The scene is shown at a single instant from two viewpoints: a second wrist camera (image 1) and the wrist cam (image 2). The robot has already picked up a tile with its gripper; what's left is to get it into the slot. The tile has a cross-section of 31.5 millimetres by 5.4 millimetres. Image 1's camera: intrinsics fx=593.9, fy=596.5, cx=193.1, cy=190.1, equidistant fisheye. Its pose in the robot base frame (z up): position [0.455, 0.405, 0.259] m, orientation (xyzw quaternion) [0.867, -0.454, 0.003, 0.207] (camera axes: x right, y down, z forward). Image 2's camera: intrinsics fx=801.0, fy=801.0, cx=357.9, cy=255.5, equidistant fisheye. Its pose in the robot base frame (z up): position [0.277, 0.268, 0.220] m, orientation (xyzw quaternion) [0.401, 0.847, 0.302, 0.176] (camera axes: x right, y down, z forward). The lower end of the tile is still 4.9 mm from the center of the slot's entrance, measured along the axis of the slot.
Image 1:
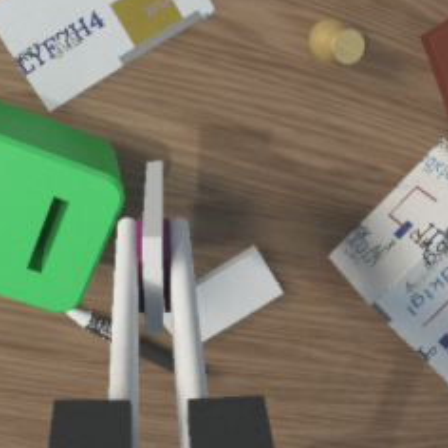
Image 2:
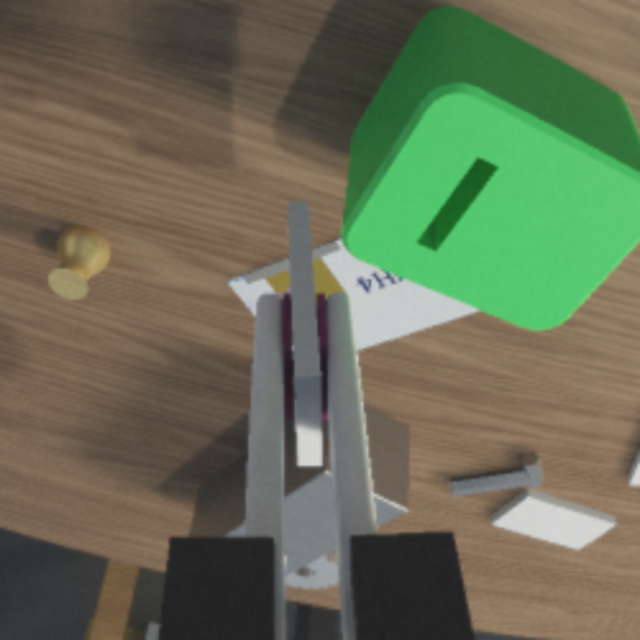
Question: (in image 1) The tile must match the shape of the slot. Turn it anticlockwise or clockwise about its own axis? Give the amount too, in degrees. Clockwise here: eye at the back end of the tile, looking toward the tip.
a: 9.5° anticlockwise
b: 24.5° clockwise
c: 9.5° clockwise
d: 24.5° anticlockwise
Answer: b

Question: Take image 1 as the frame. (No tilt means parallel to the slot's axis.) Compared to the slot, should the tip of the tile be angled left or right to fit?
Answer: Left.

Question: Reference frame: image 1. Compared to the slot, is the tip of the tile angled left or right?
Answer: Right.

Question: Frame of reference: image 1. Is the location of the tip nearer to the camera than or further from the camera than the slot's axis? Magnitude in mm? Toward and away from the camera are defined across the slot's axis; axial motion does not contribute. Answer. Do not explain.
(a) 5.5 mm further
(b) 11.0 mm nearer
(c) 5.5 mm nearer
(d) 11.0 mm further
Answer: b

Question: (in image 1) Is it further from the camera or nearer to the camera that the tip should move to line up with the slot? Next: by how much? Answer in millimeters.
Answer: 11.0 mm further
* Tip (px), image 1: (155, 201)
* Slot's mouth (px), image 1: (47, 236)
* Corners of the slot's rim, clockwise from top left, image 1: (53, 196), (69, 201), (41, 273), (26, 268)
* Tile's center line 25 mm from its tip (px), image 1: (154, 231)
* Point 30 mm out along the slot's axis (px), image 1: (44, 273)
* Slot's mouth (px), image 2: (456, 206)
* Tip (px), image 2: (298, 247)
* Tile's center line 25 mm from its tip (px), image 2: (302, 310)
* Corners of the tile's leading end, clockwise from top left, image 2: (287, 200), (308, 200), (309, 290), (290, 290)
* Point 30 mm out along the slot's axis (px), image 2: (460, 282)
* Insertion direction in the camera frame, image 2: [0.06, -0.65, 0.76]
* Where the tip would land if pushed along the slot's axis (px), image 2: (300, 236)
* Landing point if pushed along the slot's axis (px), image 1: (153, 196)

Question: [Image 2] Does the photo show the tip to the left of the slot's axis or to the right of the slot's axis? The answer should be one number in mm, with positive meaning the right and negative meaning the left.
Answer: -41.5

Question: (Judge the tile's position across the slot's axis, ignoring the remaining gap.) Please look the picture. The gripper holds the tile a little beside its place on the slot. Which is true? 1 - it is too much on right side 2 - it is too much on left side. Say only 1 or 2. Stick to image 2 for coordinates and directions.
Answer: 2
